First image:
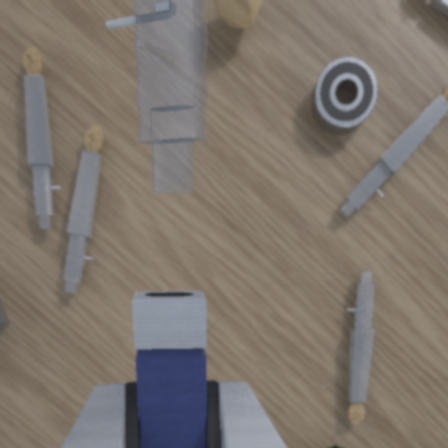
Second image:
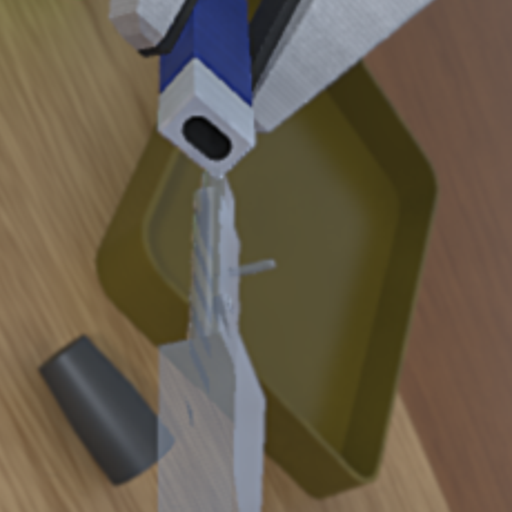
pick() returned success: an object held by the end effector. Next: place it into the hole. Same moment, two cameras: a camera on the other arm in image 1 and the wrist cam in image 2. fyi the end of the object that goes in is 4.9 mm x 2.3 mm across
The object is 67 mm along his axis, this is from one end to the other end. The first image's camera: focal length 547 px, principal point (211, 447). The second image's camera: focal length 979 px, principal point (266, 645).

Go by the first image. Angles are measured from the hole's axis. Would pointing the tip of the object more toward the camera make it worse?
Yes

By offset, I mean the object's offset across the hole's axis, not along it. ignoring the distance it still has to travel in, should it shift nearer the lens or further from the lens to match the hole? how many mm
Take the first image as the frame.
further from the lens, 2.3 mm

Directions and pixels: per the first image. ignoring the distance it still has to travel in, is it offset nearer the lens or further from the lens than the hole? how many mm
nearer the lens, 2.3 mm

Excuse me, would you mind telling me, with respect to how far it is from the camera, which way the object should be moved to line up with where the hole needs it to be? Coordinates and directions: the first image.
Farther from the camera

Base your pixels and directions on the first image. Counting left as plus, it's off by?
-0.8 mm
